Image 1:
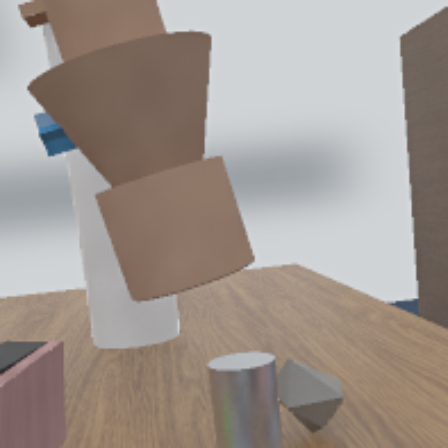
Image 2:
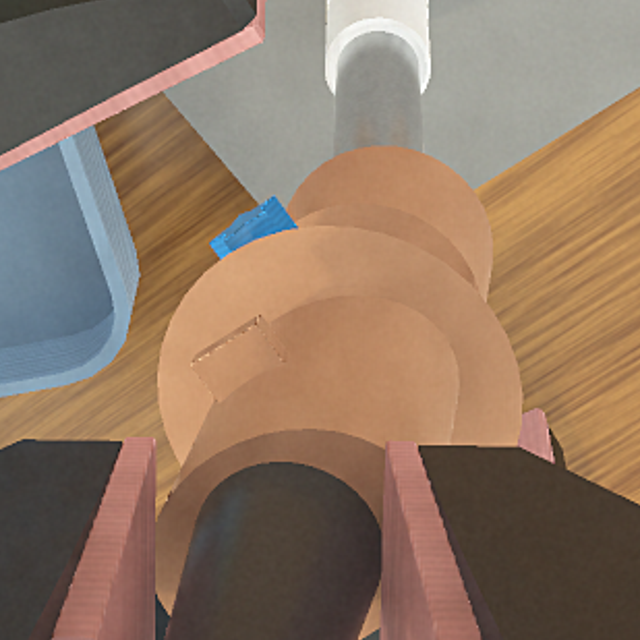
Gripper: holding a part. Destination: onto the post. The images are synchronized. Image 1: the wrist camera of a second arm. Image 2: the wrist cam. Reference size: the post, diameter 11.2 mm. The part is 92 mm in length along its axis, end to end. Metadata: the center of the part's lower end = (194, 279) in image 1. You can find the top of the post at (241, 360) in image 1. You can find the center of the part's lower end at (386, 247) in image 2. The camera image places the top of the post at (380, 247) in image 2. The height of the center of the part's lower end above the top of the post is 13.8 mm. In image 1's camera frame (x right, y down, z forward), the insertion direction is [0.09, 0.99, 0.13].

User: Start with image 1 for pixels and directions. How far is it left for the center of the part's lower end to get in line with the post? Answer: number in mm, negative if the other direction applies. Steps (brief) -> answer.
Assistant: Leading end at (194, 279), post at (241, 360)
Gap along the axis ≈ 13.8 mm
Pushed straight on, it lands at (203, 358)
Its miss has a component of 37.7 px left
Scale that way ≈ 5.94 px/mm
Offset = 37.7 / 5.94 = 6.3 mm
=> -6.3
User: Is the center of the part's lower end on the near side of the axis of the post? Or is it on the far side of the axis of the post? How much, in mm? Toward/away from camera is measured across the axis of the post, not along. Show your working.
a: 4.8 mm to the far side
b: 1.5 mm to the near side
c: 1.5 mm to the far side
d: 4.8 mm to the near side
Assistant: Image 1: leading end at (194, 279), post at (241, 360)
Image 2: leading end at (386, 247), post at (380, 247)
Let g be the gap along the axis, d the offset away from image 1's camera, and s the offset to the right in image 1
s ≈ -6.4 mm
In image 1 it looks 14.5 mm out along the axis: 0.97 g + 0.24 d + 0.01 s = 14.5
In image 2 it looks 0.6 mm across the axis (right is positive): 0.84 d + 0.54 s = 0.6
Solving: g = 13.8 mm, d = 4.8 mm
=> a
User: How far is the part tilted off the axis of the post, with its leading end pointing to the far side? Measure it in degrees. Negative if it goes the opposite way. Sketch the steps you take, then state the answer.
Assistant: If it were straight, the part would be seen about 83° from end-on
It's seen about 83° from end-on
Its rear end leans 83 - 83 = 0°
=> 0
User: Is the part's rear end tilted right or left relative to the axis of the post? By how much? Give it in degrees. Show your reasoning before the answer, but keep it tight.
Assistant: Leading end at (194, 279)
30 mm back along its center line: (135, 107)
If it were straight, that would be at (174, 100)
The difference has a component of 38.7 px left
At about 6.17 px/mm, that's 38.7 / 6.17 = 6.3 mm
Its rear end leans asin(6.3 / 30) = 12° that way, so its leading end points right
=> 12° left
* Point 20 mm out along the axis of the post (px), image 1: (228, 241)
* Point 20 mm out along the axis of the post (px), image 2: (381, 345)
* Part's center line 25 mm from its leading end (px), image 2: (355, 342)
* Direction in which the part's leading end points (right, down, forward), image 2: [0.17, -0.35, 0.92]
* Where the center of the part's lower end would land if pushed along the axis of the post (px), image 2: (385, 183)
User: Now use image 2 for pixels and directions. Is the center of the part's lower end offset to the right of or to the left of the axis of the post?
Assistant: Right
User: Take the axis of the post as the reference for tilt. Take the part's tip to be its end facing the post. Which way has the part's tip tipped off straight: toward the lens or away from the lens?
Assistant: Away from the lens, by 10°.
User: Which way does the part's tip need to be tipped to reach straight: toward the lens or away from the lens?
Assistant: Toward the lens, by 10°.
